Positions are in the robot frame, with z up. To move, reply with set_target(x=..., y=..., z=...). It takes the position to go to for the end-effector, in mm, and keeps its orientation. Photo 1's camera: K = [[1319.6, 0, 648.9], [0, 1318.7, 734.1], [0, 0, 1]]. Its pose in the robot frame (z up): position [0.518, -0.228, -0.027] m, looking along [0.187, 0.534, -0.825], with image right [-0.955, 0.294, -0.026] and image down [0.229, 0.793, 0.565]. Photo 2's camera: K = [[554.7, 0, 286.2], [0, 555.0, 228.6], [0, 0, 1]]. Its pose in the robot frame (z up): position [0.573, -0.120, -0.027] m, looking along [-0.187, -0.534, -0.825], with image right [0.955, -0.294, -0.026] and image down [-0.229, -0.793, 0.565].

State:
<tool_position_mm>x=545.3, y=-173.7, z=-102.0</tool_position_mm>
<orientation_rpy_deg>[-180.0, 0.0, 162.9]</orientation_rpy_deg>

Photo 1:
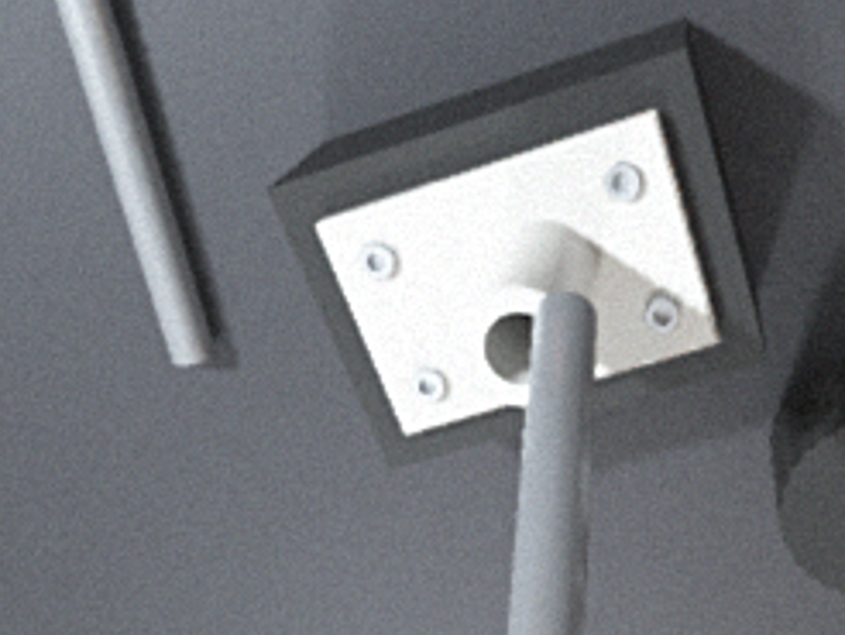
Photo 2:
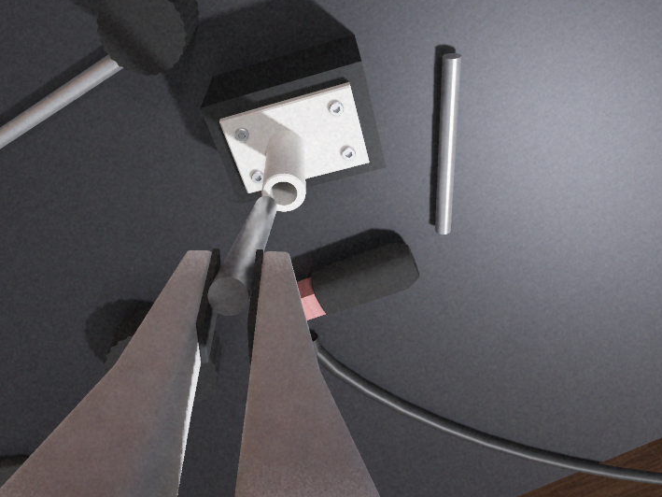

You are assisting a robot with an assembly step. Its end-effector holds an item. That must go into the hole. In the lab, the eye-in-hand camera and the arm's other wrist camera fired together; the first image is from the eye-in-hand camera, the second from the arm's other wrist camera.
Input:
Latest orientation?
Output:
[-180.0, 0.0, 162.9]

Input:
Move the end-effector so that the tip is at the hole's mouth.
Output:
set_target(x=550.9, y=-171.7, z=-103.3)

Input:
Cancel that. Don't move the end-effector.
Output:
set_target(x=545.3, y=-173.7, z=-102.0)
